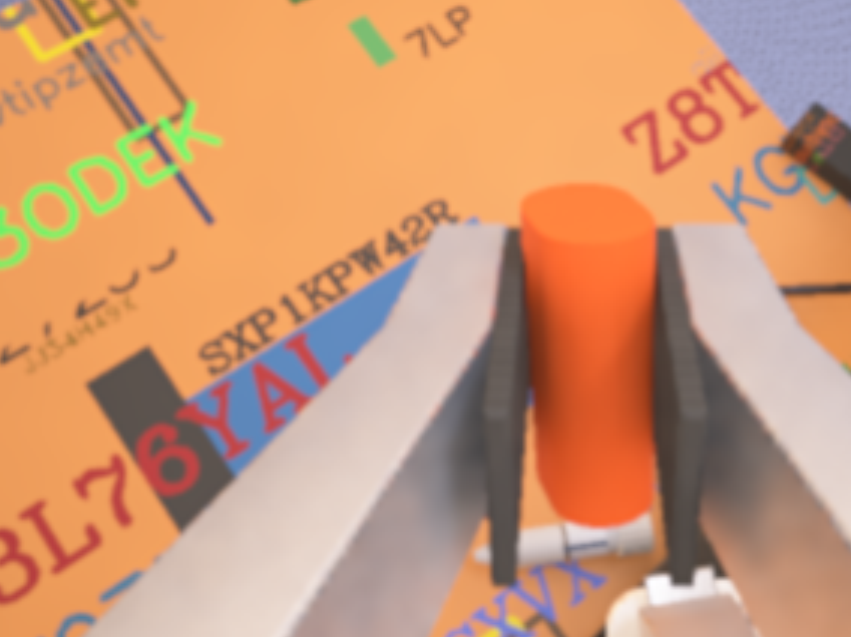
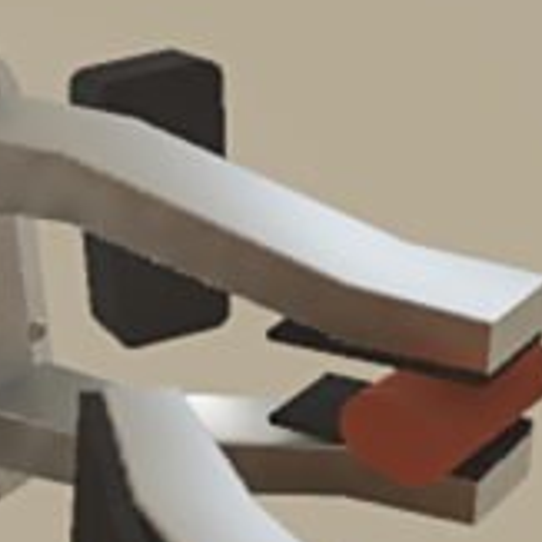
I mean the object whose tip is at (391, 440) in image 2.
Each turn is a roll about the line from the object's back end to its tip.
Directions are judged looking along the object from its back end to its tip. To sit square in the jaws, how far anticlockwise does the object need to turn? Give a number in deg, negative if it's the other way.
-18

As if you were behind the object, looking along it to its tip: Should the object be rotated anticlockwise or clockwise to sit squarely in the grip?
Clockwise

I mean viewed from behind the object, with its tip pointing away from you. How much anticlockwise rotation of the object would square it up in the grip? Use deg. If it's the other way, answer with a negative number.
-18
